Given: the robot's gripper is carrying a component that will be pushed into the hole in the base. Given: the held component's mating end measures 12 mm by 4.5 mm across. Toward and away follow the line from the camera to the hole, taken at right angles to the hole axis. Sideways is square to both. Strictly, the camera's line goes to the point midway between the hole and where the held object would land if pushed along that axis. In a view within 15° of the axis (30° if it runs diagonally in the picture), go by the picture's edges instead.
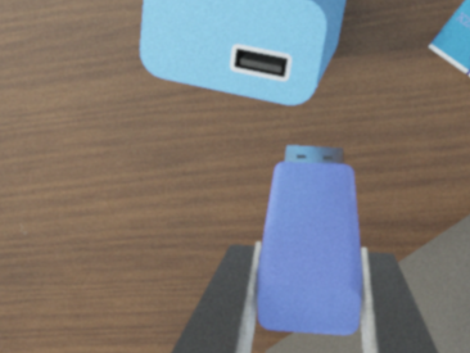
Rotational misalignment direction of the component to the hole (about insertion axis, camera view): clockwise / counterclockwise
counterclockwise
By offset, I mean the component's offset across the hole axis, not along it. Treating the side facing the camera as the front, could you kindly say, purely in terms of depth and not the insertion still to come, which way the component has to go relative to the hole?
Toward the front
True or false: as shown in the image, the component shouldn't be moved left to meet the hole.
False
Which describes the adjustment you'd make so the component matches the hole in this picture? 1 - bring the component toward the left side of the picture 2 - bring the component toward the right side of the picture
1
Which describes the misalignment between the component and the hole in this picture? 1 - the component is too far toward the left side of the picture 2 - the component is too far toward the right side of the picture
2
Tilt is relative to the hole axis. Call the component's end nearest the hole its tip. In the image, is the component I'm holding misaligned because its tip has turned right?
No
